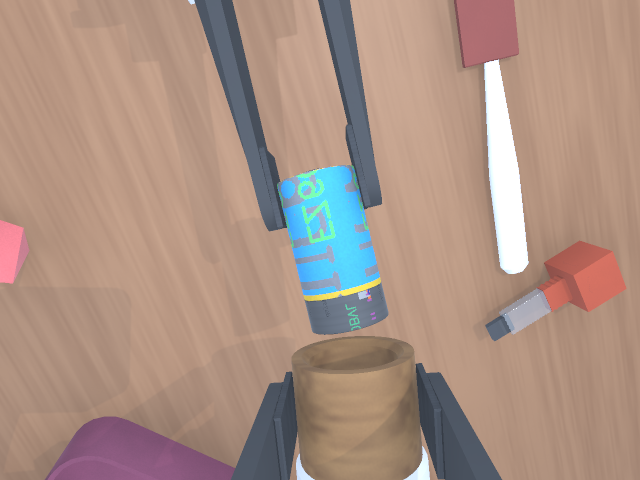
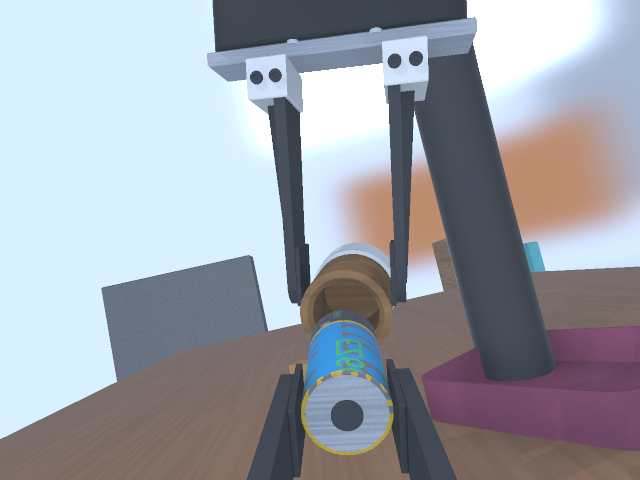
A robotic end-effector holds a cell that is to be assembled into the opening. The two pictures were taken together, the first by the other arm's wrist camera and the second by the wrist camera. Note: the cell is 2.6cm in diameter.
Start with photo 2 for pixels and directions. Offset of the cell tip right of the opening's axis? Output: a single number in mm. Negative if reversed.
2.6
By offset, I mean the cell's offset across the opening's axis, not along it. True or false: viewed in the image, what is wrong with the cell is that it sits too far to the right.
True
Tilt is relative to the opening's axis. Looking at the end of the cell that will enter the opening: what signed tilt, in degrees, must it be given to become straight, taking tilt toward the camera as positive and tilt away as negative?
3°
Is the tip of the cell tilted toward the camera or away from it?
away
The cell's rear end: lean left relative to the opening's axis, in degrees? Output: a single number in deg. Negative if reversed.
-8
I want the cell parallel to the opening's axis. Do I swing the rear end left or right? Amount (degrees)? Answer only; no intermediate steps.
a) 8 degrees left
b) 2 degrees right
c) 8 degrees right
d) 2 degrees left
a
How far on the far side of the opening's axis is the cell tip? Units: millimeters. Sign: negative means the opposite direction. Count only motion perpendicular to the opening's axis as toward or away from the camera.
7.5
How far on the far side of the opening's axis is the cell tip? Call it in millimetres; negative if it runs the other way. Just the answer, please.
7.5
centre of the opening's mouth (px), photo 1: (352, 352)
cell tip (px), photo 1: (350, 322)
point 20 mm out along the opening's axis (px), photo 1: (346, 288)
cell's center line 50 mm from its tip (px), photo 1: (315, 175)
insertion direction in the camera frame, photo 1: [0.09, 1.00, 0.03]
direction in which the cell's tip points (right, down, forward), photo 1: [0.23, 0.97, 0.02]
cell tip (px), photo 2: (343, 341)
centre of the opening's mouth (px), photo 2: (345, 315)
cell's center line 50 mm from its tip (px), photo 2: (347, 414)
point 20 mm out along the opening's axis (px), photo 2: (338, 334)
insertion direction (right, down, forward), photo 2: [0.18, -0.18, 0.97]
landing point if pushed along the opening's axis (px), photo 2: (345, 333)
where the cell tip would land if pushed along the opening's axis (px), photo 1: (352, 345)
